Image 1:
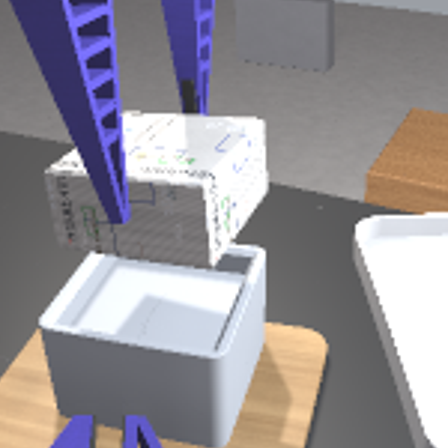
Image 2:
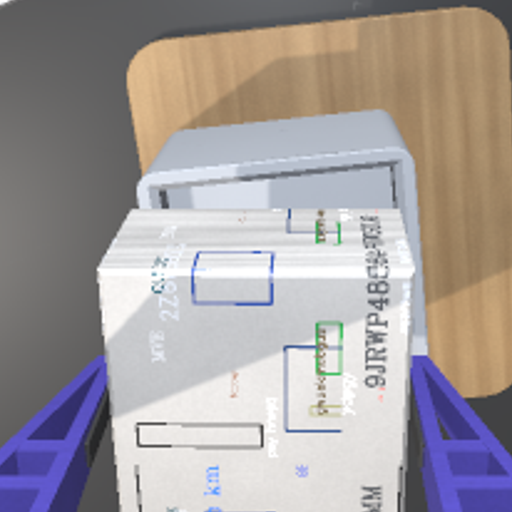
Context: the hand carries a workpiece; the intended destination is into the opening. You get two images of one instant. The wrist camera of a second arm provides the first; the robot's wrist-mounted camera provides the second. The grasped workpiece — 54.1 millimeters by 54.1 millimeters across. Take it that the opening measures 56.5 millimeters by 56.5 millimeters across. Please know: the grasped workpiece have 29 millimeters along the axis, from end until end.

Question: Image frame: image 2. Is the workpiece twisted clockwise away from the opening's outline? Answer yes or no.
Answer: Yes
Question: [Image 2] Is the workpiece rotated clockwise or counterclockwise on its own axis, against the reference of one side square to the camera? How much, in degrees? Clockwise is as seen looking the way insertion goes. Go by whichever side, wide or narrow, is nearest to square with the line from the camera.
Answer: counterclockwise, 6 degrees
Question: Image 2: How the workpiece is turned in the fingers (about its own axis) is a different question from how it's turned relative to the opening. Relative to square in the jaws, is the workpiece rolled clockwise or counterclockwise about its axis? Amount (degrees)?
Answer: 0 degrees
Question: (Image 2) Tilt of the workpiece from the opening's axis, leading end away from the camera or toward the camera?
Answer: toward
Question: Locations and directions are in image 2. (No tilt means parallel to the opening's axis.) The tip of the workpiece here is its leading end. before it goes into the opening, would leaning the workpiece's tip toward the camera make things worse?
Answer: yes
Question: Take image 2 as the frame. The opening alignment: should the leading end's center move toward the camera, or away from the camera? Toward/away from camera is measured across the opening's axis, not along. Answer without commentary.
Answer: away
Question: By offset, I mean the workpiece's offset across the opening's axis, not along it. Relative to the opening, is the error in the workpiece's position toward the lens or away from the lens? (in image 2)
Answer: Toward the lens
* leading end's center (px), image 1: [167, 220]
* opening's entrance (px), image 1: [157, 284]
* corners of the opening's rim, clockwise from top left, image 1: [114, 235], [252, 252], [212, 346], [52, 319]
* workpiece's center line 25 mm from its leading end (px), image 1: [159, 152]
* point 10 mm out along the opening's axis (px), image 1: [155, 261]
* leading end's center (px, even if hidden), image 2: [267, 324]
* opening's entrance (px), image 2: [288, 289]
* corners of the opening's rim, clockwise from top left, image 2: [157, 193], [394, 168], [411, 379], [191, 401]
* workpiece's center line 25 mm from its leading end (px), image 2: [260, 395]
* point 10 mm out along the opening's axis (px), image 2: [288, 308]
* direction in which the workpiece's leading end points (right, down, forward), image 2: [0.01, -0.32, 0.95]
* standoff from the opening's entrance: 25 mm
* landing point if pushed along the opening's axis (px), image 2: [272, 275]
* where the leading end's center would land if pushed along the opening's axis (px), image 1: [172, 280]
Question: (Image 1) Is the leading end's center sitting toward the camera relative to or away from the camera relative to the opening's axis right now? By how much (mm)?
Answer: away, 2 mm
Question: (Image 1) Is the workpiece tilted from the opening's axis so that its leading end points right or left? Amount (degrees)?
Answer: right, 2 degrees
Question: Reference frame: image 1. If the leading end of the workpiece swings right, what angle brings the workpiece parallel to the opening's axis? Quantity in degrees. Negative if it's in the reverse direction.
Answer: -2
